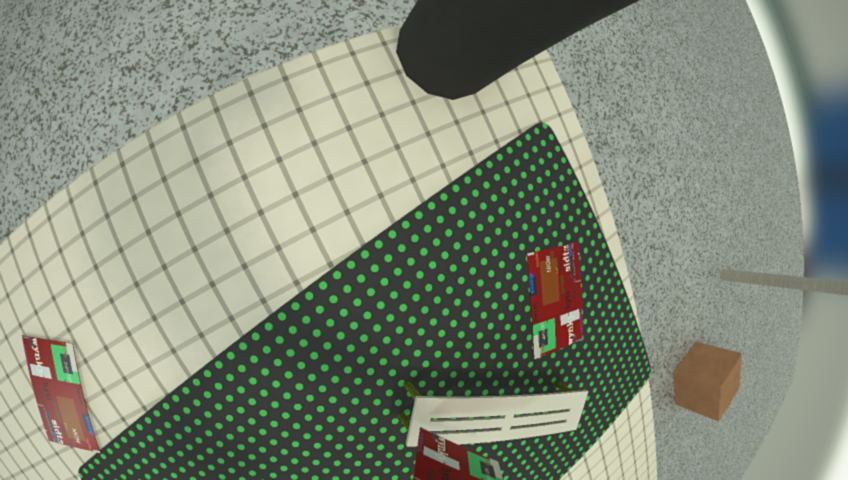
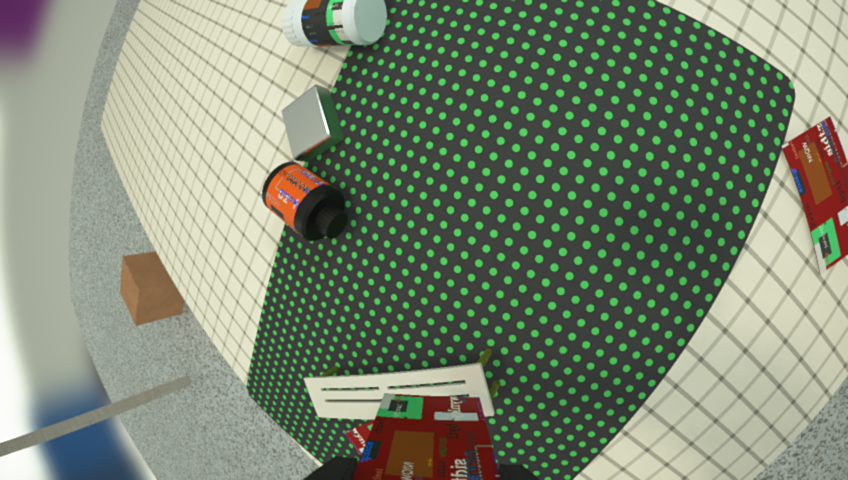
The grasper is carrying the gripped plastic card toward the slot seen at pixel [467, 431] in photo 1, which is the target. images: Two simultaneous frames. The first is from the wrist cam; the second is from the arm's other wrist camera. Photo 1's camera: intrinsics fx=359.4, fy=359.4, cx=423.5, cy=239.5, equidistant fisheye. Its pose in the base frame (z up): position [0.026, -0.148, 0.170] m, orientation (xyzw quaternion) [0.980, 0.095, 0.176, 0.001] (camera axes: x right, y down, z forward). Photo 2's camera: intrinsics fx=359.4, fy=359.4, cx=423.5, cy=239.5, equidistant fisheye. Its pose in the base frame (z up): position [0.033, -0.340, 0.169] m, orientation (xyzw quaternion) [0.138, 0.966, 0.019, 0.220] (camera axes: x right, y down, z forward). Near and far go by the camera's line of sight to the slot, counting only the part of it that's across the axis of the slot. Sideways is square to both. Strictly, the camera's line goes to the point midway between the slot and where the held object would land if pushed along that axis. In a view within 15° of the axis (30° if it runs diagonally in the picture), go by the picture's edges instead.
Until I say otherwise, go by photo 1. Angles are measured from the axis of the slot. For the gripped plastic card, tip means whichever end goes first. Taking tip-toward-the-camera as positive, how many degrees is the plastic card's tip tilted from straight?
-17.5 degrees

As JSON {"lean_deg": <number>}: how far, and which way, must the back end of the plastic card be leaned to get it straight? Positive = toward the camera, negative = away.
{"lean_deg": -17.5}

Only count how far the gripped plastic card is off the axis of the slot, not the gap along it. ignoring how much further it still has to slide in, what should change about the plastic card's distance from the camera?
make it farther

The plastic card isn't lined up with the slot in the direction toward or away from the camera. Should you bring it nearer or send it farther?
Farther

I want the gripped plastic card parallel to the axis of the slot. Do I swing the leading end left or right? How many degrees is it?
15.7° left

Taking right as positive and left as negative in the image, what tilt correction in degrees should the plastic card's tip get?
-15.7°

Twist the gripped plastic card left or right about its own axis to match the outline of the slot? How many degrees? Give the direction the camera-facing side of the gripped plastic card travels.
18.2° left

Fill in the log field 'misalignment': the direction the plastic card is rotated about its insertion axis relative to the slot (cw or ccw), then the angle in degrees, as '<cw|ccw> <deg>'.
cw 18.2

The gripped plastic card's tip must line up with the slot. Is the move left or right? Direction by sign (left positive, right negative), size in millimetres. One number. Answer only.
-9.4

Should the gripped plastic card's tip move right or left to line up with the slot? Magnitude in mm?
9.4 mm right
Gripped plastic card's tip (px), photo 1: [459, 445]
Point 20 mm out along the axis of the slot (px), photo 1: [481, 446]
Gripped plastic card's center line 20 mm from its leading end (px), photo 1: [461, 463]
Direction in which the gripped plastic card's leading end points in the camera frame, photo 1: [0.05, 0.05, 1.00]
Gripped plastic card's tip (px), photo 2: [431, 396]
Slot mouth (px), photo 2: [424, 385]
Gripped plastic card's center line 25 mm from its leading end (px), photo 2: [430, 416]
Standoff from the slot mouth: 16.5 mm
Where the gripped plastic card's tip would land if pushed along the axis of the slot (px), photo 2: [442, 383]
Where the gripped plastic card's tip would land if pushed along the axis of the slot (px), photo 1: [448, 432]
